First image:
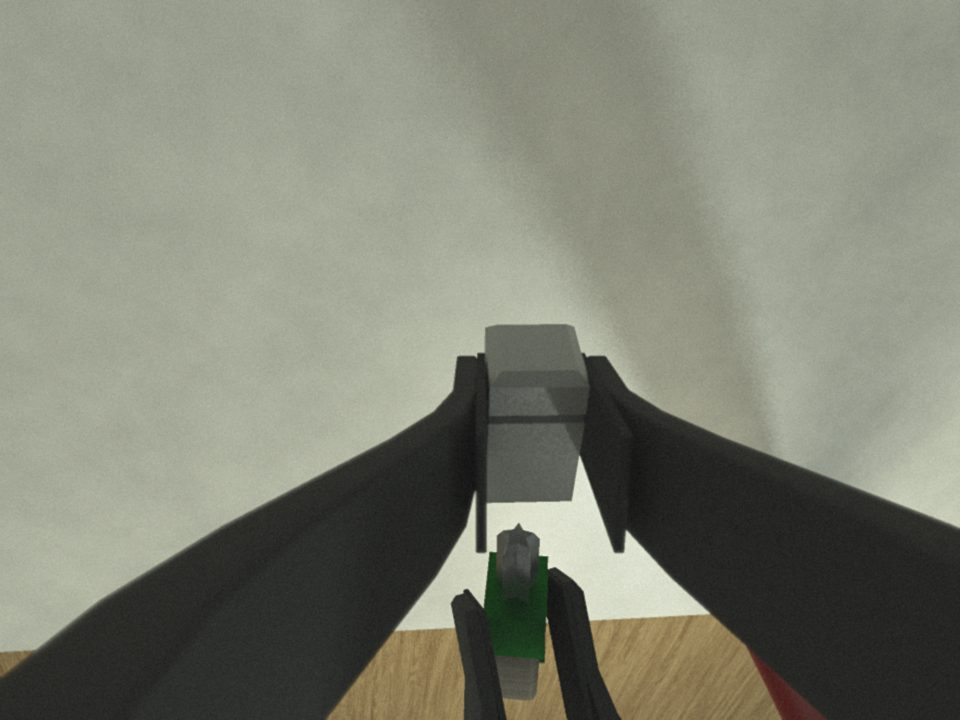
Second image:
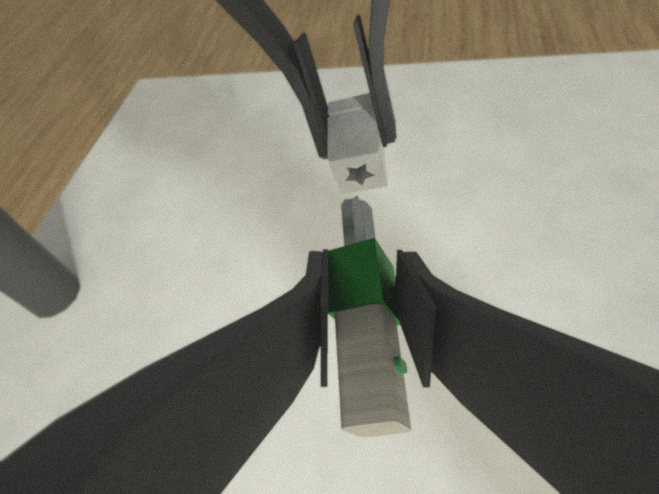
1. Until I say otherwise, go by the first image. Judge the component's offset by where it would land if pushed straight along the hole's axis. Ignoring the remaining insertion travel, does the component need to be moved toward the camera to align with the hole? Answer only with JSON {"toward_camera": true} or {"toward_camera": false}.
{"toward_camera": false}

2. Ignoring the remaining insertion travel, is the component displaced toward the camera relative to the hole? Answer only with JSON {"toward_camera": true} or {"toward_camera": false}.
{"toward_camera": true}

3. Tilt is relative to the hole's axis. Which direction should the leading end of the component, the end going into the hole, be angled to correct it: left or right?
right

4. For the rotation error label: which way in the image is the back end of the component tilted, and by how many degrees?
Right, 2°

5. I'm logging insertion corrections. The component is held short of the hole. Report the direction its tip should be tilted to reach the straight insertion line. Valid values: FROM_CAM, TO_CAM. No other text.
FROM_CAM
